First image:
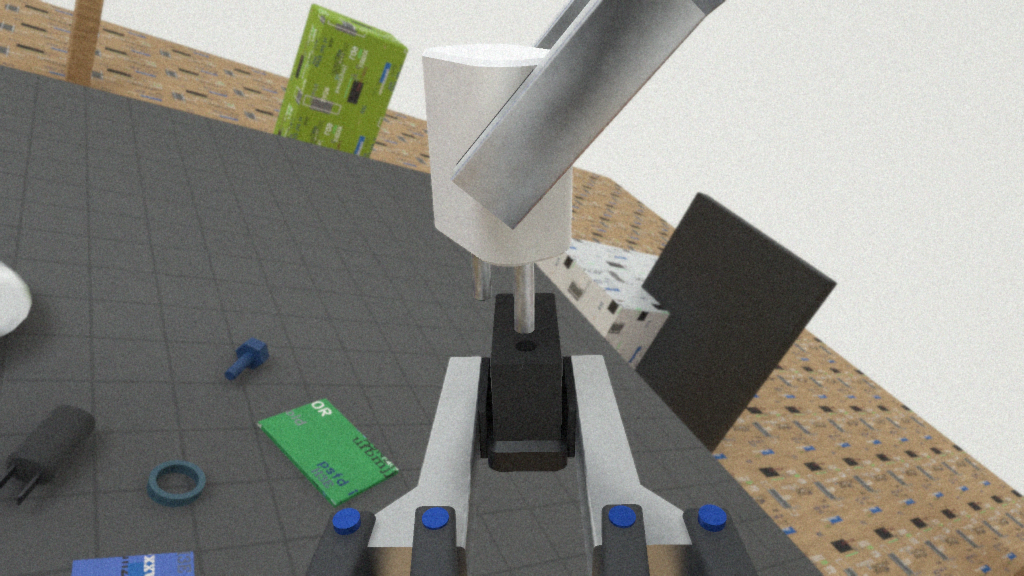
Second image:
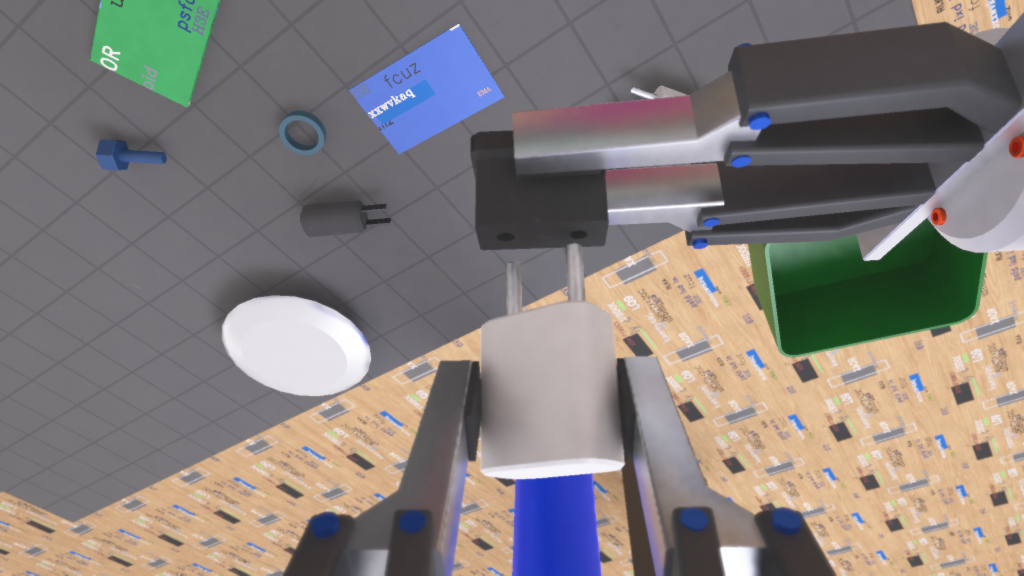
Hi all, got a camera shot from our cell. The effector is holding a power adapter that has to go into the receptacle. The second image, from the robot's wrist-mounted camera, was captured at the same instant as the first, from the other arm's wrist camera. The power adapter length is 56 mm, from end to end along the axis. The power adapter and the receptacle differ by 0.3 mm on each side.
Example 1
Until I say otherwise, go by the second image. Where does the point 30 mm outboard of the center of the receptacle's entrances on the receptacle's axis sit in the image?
(545, 346)
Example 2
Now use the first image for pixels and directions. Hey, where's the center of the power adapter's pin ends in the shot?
(502, 313)
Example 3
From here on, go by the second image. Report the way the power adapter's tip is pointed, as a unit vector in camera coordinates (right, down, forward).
[-0.02, -0.93, 0.38]
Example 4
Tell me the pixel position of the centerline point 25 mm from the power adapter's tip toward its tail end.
(546, 344)
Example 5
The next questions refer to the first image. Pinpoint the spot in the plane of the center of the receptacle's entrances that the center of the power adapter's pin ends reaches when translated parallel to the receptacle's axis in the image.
(502, 325)
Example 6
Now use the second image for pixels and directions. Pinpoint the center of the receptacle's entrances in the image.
(541, 236)
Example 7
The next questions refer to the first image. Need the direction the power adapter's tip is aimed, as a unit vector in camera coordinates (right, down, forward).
[0.02, 0.90, 0.44]
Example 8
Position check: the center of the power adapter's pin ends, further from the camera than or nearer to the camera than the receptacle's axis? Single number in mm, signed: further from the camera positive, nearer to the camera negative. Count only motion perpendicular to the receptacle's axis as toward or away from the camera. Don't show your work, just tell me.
+0.1
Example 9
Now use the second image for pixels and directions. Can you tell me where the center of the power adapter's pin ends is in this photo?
(542, 255)
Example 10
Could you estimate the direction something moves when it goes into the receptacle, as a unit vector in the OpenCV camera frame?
[-0.01, -0.93, 0.37]
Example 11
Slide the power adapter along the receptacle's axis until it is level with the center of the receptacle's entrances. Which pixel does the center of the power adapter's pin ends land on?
(542, 244)
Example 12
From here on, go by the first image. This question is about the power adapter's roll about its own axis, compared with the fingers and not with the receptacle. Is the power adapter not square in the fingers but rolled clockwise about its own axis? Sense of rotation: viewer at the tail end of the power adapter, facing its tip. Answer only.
no
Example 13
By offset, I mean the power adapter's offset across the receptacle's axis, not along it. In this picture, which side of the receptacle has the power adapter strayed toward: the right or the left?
It has strayed toward the left.
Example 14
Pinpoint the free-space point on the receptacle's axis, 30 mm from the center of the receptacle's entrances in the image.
(523, 198)
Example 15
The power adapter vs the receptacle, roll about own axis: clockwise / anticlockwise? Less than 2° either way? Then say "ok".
anticlockwise
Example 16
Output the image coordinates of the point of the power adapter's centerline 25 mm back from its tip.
(499, 208)
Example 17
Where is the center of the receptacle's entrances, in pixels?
(525, 325)
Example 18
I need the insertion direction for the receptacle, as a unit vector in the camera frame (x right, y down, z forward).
[0.02, 0.90, 0.43]
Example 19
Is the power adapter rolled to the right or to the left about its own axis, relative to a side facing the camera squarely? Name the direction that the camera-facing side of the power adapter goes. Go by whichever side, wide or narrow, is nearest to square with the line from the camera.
right
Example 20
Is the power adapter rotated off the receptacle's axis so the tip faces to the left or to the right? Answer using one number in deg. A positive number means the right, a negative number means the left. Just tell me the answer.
0
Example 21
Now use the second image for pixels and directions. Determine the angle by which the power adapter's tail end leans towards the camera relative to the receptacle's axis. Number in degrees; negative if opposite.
0
